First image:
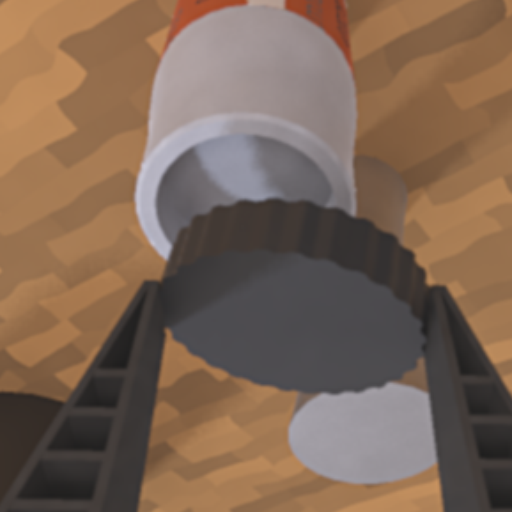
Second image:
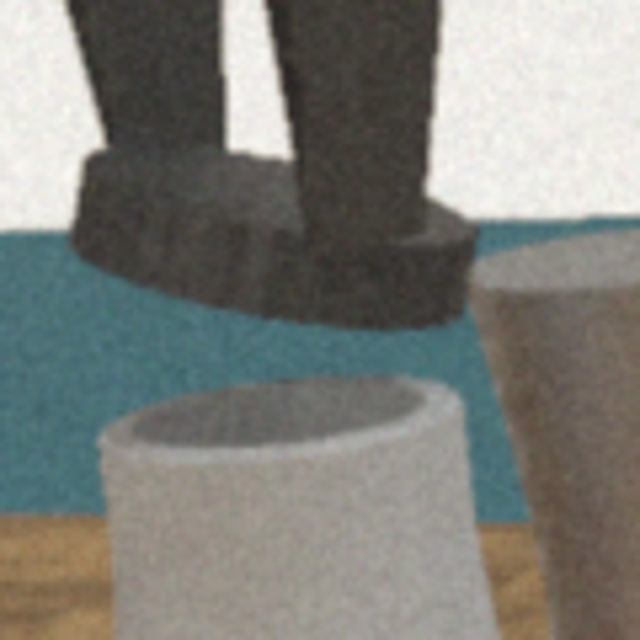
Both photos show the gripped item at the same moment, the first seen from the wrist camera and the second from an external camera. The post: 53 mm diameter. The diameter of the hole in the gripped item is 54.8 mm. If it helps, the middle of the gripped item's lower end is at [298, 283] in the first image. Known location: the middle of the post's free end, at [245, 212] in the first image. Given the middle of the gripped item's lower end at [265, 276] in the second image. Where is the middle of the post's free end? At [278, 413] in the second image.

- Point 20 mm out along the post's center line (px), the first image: [241, 266]
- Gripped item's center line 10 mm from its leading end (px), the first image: [290, 320]
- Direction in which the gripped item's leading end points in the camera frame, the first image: [0.17, -0.81, 0.56]
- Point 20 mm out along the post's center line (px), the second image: [263, 279]
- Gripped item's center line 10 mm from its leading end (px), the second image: [277, 211]
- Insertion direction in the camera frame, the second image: [0.11, 0.98, 0.18]
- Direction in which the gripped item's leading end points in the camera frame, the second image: [-0.18, 0.96, 0.21]
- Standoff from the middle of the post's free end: 17.8 mm
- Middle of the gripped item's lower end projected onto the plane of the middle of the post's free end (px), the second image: [278, 394]
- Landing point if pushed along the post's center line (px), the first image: [298, 234]
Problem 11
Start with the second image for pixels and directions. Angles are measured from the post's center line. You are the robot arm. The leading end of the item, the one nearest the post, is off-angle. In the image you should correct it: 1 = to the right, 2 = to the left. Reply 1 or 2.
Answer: 1
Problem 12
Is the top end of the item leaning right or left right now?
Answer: Right
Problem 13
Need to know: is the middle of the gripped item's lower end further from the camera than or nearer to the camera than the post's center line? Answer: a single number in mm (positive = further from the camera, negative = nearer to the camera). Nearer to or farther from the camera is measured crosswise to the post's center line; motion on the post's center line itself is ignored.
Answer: 14.3
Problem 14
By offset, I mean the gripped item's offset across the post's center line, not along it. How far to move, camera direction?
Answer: 14.3 mm toward the camera.
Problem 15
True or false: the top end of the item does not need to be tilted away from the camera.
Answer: False
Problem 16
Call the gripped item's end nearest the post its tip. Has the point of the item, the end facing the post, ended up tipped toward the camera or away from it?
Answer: Away from it
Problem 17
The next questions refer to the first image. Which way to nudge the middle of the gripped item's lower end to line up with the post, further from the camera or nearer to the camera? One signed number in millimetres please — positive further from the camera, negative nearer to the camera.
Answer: -6.1
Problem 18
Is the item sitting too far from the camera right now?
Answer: Yes
